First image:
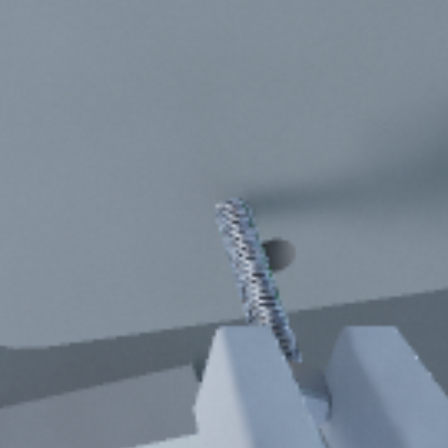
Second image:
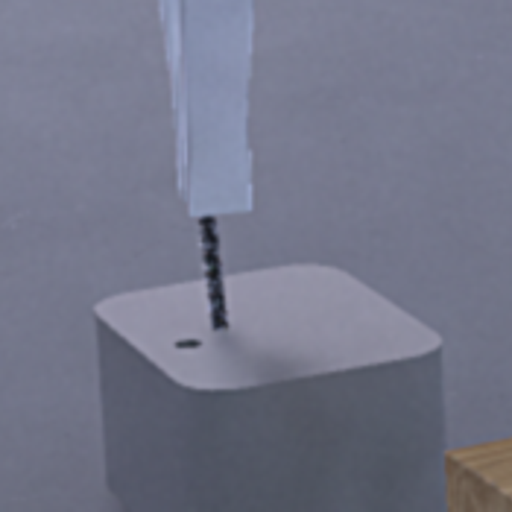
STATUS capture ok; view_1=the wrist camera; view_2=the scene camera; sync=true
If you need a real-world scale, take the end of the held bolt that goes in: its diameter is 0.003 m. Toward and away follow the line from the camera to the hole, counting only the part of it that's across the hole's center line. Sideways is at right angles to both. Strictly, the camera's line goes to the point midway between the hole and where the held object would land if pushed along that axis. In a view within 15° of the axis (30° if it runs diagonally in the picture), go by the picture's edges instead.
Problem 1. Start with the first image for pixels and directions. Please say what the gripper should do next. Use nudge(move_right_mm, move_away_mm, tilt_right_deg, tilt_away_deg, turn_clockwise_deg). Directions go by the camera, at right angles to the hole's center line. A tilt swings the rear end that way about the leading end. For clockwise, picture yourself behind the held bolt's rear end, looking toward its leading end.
nudge(1.4, 7.5, 5, 0, 0)
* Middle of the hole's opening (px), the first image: (272, 256)
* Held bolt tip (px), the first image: (231, 210)
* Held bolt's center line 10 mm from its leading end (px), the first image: (258, 291)
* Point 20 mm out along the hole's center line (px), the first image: (358, 428)
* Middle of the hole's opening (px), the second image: (188, 344)
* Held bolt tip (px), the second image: (220, 328)
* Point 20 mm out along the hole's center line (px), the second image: (180, 217)
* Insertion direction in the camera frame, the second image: [0.06, 0.99, 0.11]
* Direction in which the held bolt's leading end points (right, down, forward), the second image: [0.12, 0.99, 0.05]
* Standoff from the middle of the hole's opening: 0.3 mm
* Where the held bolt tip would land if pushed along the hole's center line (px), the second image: (220, 330)
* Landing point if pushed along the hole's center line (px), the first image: (230, 208)

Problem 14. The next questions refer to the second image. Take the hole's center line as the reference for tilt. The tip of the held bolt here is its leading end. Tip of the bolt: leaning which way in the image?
Right
